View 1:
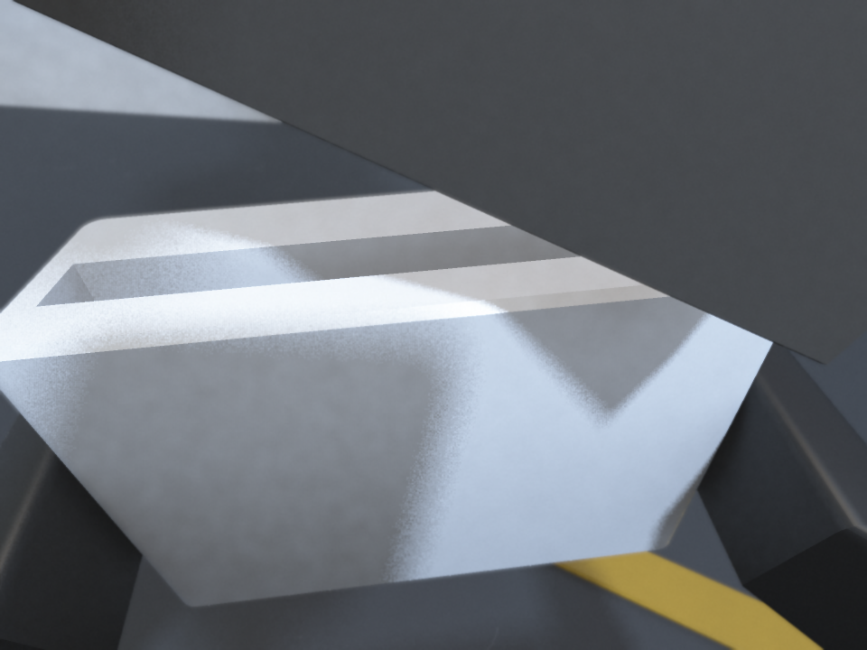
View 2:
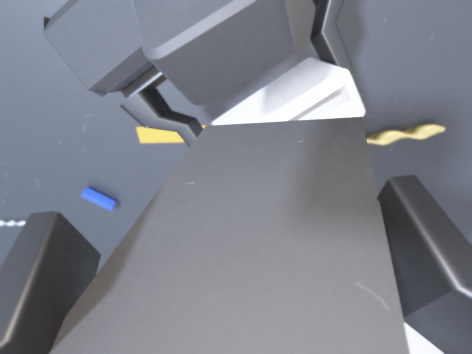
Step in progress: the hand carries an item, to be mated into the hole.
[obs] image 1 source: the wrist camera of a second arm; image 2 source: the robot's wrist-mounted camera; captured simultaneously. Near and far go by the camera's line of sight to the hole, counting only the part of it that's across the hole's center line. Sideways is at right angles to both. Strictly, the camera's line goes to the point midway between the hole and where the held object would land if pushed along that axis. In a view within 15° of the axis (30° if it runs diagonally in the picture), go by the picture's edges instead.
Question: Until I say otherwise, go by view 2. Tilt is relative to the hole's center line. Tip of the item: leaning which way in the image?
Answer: Right
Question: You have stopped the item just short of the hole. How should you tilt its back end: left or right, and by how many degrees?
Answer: Right, 21°
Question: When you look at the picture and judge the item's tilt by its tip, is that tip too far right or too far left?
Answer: The tip is too far right.
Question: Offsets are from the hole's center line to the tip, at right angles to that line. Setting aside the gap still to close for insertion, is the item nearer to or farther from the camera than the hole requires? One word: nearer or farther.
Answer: nearer
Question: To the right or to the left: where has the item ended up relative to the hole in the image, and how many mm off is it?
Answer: To the left, 2.3 mm
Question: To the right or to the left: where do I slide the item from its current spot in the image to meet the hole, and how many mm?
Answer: To the right, 2.3 mm
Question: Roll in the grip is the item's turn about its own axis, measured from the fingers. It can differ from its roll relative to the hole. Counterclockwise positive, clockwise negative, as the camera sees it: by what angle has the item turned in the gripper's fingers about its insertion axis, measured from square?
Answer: 8°
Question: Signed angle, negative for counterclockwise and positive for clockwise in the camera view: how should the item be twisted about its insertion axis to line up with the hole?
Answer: -23°
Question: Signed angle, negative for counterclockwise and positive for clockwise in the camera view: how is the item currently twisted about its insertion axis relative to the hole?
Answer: 23°
